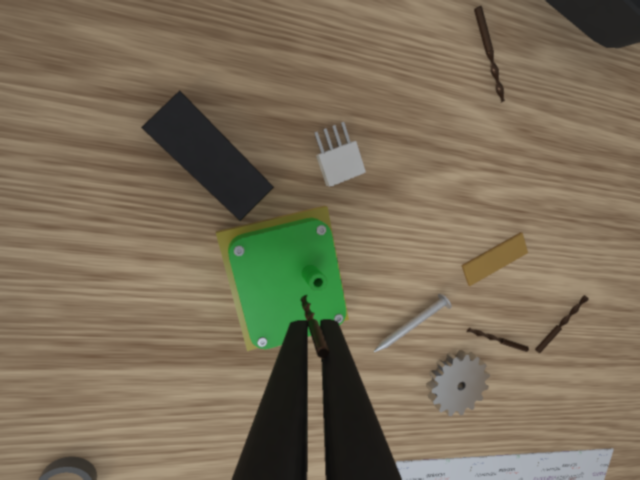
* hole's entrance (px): (318, 282)
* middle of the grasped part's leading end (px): (303, 297)
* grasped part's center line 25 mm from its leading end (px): (311, 319)
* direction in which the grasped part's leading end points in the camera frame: [-0.16, -0.20, 0.97]
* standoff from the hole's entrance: 0.002 m
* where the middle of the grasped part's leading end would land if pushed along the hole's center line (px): (303, 296)

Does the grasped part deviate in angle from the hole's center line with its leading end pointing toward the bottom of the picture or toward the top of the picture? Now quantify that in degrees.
0.4° up

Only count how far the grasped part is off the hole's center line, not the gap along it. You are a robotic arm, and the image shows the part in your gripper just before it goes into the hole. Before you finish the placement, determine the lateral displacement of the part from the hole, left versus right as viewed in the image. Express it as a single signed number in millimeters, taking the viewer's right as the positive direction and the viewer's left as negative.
-7 mm

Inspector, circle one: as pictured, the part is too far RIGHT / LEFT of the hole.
Left

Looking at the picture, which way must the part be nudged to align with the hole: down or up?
Up

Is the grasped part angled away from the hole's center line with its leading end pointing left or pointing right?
right
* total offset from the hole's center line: 0.010 m
